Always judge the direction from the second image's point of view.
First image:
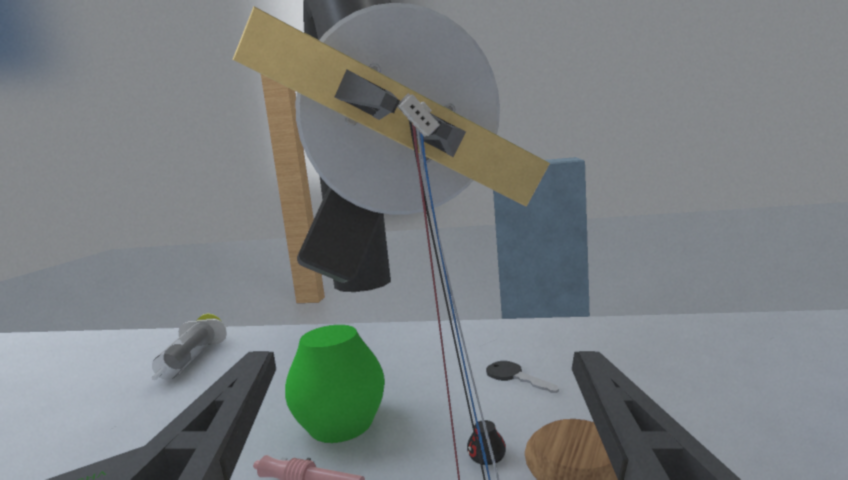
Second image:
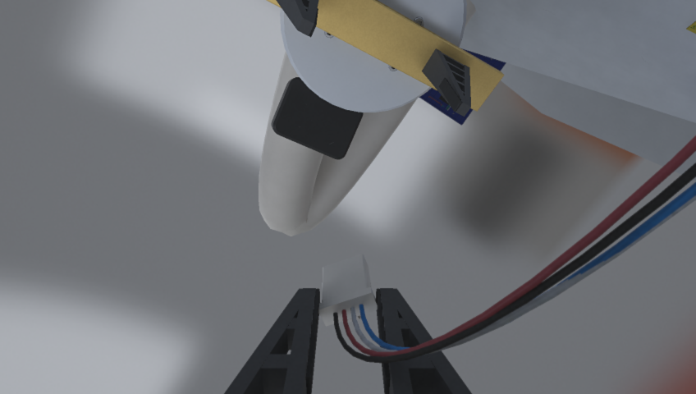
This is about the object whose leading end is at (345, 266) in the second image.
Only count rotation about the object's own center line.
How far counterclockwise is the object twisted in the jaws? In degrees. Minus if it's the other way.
20

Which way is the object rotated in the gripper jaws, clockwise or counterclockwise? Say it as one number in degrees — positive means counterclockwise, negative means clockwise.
20
